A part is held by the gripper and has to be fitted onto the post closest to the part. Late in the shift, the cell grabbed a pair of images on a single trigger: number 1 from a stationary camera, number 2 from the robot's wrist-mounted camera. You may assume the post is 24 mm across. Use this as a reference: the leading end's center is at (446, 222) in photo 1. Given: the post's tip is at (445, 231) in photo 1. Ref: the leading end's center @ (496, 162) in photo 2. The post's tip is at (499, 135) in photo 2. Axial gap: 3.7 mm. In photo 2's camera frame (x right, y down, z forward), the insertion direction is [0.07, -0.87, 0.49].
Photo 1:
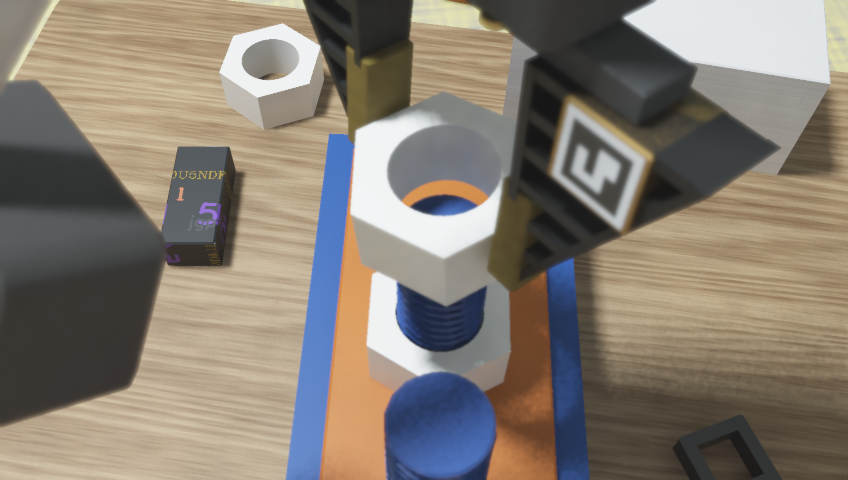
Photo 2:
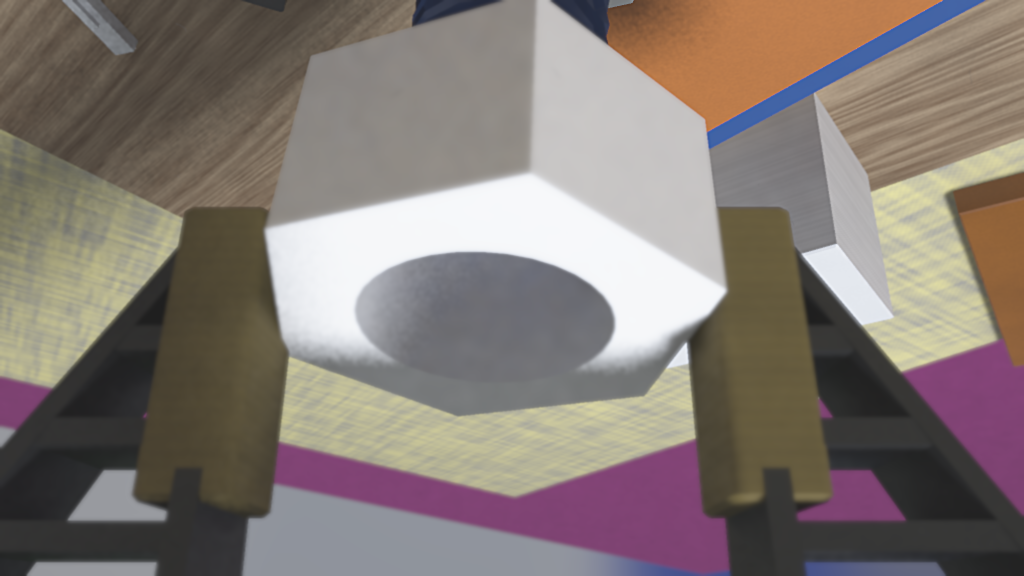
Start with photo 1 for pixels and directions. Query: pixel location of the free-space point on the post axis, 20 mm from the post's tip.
(449, 180)

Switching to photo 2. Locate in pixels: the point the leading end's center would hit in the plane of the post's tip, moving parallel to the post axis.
(499, 135)

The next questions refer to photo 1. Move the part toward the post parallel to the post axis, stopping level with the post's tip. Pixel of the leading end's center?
(445, 231)

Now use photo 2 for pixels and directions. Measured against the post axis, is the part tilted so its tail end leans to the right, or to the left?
right

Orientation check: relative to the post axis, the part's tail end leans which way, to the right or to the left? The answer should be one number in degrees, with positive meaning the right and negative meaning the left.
2

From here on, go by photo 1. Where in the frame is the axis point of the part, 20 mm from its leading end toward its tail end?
(443, 170)

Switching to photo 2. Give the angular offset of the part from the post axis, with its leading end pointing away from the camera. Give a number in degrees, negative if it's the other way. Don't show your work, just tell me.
3

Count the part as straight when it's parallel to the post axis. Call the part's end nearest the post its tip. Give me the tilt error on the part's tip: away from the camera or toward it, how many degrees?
Away from the camera, 3°

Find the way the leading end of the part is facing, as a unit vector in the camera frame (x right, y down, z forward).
[0.04, -0.84, 0.54]

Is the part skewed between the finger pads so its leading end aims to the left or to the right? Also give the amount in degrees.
right, 2 deg

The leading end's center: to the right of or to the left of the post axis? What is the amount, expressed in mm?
0 mm

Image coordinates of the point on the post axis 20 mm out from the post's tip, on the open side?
(482, 293)

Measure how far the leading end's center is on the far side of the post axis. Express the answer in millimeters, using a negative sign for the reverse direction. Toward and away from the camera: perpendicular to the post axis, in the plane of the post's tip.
0

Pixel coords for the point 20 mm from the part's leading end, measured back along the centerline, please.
(485, 322)

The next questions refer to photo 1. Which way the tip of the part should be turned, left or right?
It should be turned to the left.

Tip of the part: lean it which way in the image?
Left
